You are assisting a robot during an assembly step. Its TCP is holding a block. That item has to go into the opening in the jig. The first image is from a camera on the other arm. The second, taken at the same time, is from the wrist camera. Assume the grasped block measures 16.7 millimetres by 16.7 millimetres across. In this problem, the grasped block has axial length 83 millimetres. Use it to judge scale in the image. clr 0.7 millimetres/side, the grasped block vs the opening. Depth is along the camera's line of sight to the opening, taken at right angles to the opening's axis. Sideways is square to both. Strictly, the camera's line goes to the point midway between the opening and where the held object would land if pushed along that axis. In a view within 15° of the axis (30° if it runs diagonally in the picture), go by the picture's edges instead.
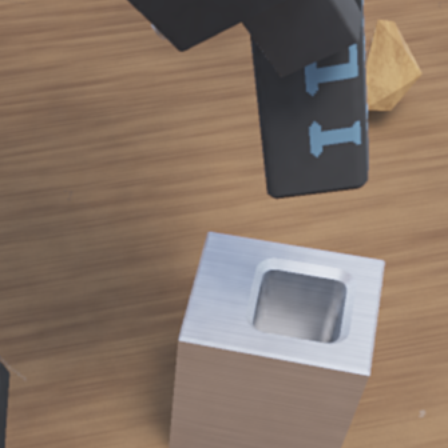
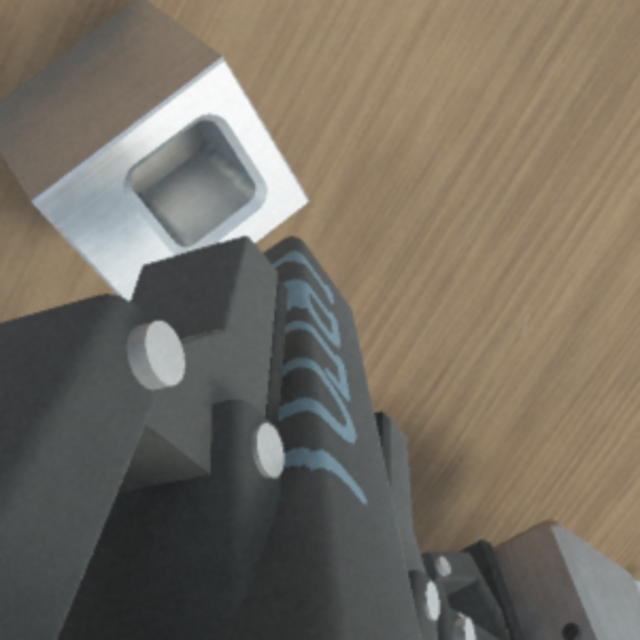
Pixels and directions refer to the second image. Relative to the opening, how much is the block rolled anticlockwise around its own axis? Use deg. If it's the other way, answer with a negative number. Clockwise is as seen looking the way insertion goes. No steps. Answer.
3

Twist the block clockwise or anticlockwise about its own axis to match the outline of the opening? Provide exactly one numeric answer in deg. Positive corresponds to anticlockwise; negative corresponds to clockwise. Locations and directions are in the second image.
-3

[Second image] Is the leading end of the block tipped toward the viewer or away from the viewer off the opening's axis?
Away

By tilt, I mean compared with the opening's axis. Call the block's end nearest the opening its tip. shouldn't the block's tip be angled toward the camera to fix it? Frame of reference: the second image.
yes

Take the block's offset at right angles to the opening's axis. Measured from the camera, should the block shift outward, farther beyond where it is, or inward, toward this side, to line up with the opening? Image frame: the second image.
Inward

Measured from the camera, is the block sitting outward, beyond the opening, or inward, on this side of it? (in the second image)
Outward

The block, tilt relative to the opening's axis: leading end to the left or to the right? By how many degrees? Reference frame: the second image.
14° right

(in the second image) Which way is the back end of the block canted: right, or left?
It's canted left.
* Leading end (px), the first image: (319, 178)
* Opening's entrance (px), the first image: (301, 299)
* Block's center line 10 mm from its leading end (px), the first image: (314, 119)
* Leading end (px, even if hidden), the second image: (282, 303)
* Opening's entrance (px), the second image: (199, 189)
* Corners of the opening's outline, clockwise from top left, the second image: (126, 181), (213, 115), (265, 196), (186, 257)
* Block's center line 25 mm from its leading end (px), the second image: (284, 380)
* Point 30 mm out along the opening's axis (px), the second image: (272, 265)
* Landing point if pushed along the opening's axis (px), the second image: (199, 213)
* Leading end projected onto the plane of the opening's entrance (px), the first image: (287, 310)

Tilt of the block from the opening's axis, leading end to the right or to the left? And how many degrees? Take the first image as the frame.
17° right

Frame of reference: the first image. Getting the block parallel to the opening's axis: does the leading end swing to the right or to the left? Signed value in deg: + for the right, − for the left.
-17

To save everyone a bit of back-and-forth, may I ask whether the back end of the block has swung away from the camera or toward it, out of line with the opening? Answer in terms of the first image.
Away

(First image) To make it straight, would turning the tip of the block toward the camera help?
No
